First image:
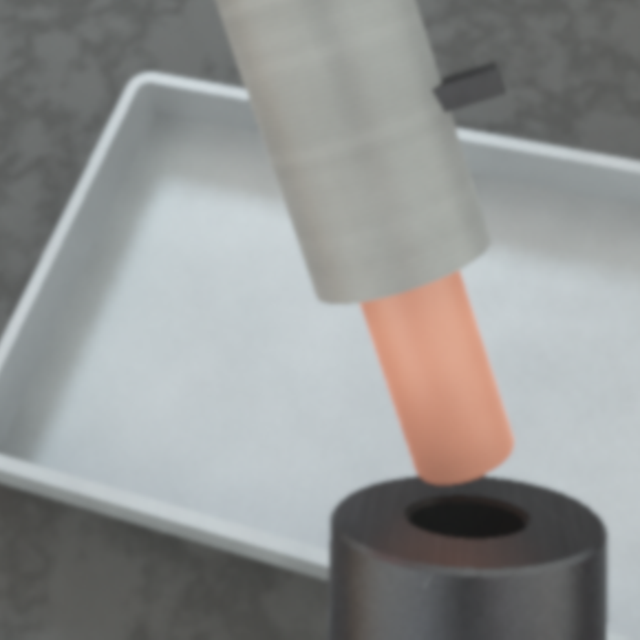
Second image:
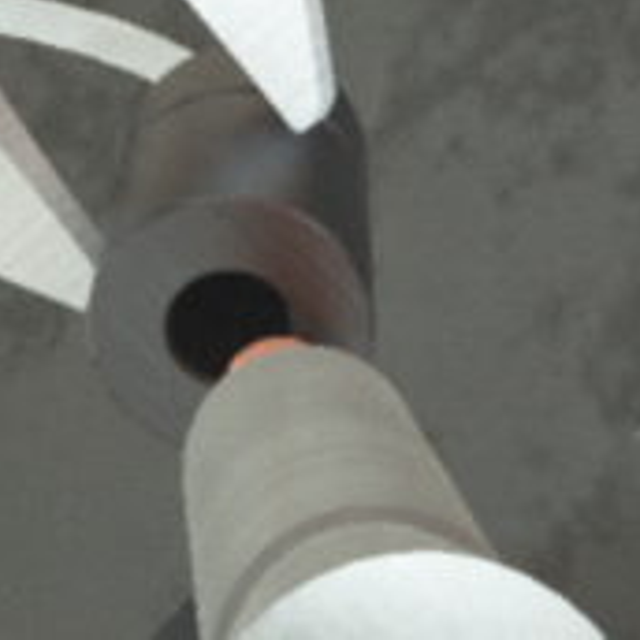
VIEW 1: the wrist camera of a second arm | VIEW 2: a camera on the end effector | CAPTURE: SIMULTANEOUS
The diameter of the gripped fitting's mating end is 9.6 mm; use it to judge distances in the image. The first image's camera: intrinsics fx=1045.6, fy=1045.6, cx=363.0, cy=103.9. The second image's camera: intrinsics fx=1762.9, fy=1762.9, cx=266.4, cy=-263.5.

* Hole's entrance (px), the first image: [467, 515]
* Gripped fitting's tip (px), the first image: [465, 457]
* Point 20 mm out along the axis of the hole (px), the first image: [469, 284]
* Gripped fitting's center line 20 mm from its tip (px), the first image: [399, 256]
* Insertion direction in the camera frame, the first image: [-0.02, 1.00, -0.04]
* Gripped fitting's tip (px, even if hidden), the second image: [279, 398]
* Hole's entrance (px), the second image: [230, 330]
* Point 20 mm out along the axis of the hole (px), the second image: [215, 484]
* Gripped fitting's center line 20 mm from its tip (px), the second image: [303, 472]
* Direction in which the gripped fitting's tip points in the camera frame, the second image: [-0.08, 0.11, 0.99]
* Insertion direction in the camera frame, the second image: [0.03, -0.22, 0.97]
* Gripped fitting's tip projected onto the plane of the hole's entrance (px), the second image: [280, 374]
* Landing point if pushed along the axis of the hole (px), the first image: [465, 493]

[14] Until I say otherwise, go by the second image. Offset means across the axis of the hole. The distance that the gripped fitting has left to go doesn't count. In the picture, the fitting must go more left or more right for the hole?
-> More left

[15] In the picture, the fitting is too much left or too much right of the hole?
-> Too much right

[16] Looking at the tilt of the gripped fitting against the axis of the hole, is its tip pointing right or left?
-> Left

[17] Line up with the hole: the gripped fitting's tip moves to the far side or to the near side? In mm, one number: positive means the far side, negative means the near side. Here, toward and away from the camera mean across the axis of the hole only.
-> -3.8

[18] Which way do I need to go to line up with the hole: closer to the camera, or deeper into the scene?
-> Closer to the camera.

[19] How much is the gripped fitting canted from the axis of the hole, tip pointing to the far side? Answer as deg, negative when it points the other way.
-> 20

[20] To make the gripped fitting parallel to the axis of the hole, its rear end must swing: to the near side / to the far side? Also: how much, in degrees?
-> 20 degrees to the far side

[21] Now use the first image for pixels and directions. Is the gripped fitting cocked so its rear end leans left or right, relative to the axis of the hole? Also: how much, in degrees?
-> 18 degrees left

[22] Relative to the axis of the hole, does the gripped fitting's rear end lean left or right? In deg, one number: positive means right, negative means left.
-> -18
